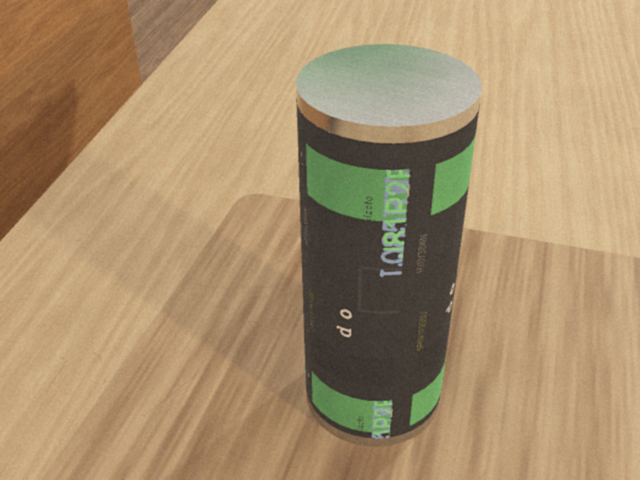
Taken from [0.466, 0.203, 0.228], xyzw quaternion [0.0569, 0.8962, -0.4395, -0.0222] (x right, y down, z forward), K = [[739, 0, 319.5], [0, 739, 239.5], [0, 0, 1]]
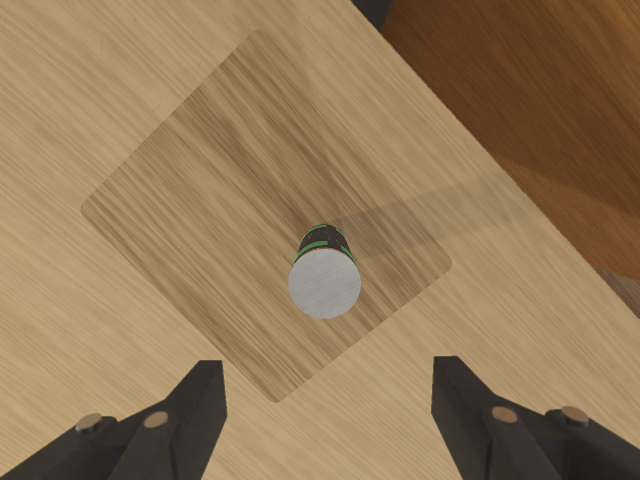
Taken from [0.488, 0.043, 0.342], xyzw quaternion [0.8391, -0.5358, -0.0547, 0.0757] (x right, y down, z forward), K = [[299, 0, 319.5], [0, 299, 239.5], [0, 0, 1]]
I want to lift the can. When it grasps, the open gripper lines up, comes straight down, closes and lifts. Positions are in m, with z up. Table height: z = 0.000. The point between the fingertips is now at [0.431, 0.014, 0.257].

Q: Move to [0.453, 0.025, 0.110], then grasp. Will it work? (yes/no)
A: no

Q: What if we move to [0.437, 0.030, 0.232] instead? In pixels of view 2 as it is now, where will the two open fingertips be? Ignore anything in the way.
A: [212, 319] and [380, 316]

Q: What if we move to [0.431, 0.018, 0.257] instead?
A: [213, 384] and [421, 381]
